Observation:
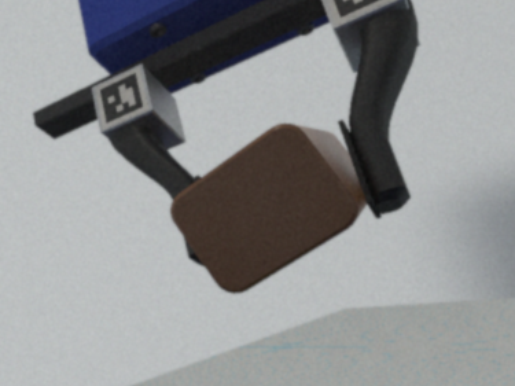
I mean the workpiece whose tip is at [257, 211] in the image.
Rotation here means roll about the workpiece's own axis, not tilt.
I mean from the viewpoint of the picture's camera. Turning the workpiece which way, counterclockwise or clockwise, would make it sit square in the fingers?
Clockwise
